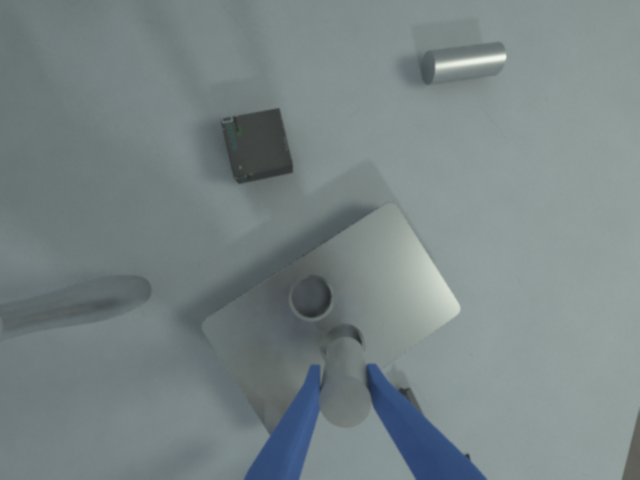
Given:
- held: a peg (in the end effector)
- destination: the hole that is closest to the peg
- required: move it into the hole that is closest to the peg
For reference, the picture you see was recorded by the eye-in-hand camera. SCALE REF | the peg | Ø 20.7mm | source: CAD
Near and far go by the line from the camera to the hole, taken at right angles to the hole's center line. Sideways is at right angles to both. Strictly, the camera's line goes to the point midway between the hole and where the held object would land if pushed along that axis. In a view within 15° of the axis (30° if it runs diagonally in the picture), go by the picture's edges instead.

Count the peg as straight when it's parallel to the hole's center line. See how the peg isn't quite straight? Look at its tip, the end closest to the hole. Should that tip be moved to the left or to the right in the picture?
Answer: Left
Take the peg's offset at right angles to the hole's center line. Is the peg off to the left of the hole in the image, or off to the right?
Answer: It's off to the left.
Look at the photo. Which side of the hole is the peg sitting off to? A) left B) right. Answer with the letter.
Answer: A
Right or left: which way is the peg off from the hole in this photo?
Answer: It's off to the left.
